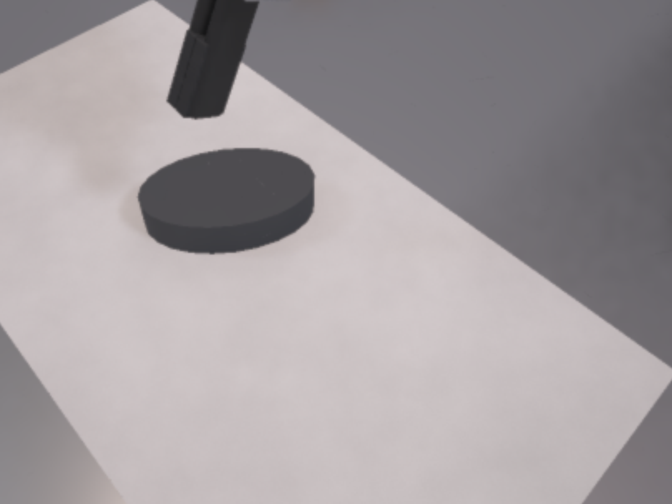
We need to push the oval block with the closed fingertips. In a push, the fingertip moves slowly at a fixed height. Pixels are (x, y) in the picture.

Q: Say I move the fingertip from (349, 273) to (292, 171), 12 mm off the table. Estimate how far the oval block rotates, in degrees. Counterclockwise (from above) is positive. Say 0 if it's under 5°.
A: 33
